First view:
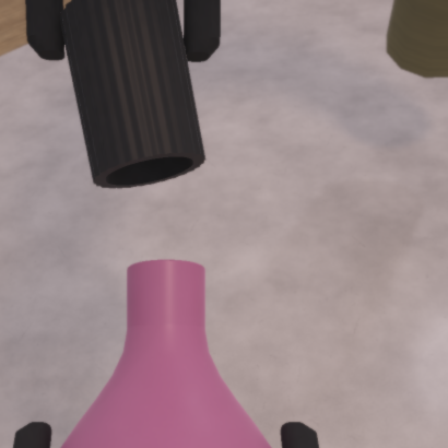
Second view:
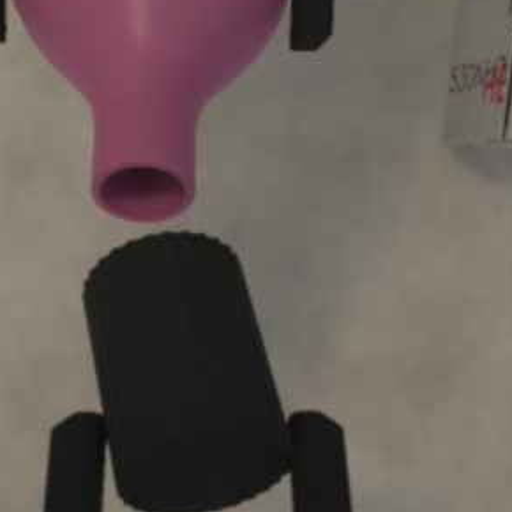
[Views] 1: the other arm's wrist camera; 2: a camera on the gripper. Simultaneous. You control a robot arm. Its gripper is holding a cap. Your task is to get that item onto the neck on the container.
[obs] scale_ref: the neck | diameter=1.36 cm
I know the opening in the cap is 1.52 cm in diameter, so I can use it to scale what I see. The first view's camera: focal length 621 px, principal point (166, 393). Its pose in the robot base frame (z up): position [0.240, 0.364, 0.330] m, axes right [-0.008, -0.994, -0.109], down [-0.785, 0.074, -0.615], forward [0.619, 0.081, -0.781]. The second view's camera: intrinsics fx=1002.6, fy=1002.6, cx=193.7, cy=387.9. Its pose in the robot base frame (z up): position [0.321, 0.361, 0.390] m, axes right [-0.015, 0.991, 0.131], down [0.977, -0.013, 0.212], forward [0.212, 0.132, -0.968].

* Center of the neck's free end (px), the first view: (166, 268)
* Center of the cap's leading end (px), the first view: (149, 171)
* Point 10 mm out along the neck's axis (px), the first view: (166, 210)
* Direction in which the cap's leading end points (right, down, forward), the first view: [0.20, 0.97, 0.11]
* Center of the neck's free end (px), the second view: (142, 193)
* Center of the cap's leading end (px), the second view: (162, 285)
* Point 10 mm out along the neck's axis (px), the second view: (140, 259)
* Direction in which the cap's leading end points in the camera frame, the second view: [-0.20, -0.83, 0.52]
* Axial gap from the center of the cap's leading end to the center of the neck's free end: 15.7 mm
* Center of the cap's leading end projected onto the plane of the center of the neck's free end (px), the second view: (164, 178)
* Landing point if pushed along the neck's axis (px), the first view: (149, 264)
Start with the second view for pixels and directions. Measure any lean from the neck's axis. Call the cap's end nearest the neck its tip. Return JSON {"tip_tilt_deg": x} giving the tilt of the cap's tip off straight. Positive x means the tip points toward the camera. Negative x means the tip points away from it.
{"tip_tilt_deg": -7.5}
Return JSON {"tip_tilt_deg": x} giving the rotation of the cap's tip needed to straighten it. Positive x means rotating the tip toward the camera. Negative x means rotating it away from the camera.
{"tip_tilt_deg": 7.5}
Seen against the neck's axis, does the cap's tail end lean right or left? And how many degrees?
11.1° right
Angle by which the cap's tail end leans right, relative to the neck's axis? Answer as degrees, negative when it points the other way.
+11.1
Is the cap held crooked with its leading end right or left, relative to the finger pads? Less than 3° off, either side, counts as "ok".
Left
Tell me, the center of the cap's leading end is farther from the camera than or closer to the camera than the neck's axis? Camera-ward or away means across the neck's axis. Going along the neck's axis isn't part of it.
Closer
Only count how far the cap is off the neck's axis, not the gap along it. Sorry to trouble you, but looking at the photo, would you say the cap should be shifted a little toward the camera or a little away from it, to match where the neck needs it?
away
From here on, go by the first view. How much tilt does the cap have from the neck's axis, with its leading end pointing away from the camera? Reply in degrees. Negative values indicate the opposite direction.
+7.1
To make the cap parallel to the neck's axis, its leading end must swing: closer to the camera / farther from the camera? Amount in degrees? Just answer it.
7.1° closer
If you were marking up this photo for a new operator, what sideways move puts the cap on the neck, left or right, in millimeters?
Right, 2.9 mm
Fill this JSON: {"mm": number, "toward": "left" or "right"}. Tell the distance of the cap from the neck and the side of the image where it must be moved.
{"mm": 2.9, "toward": "right"}
